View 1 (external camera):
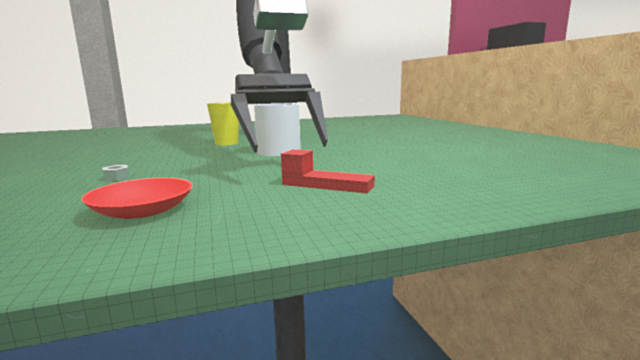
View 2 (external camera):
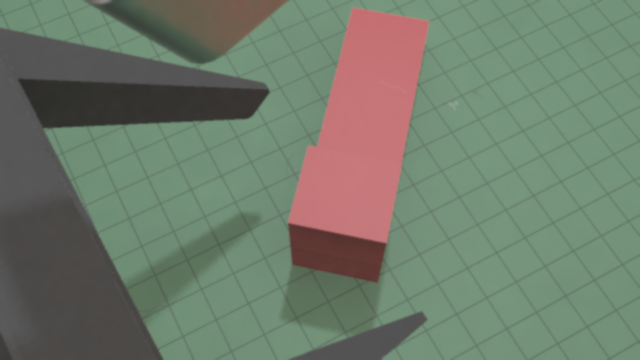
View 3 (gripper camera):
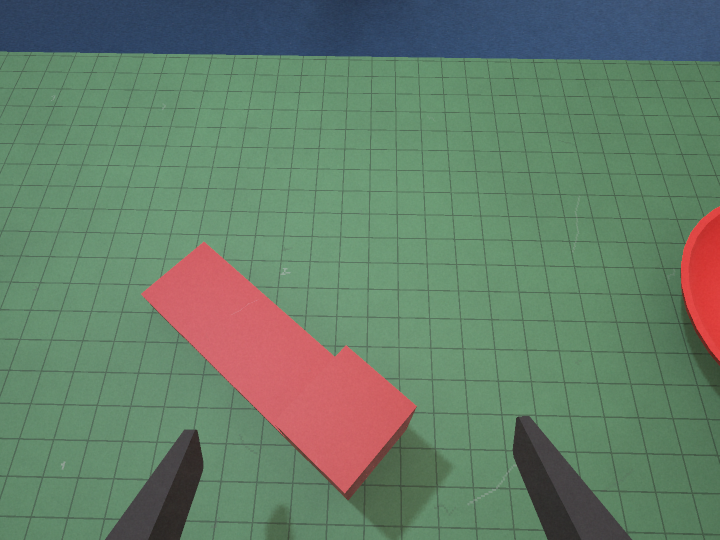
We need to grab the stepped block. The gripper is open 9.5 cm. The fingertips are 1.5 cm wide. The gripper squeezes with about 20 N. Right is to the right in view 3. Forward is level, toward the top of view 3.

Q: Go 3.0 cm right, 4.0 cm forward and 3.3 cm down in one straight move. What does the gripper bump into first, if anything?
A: The stepped block
